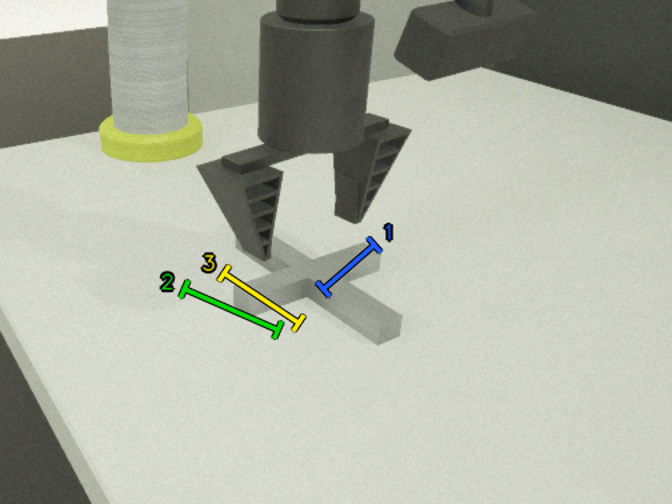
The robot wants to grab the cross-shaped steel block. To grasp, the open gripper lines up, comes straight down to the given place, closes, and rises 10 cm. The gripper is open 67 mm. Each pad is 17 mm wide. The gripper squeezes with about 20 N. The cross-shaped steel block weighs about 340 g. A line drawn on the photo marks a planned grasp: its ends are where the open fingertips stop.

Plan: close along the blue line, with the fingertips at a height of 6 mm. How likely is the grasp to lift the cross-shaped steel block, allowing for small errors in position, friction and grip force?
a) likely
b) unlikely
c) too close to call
b
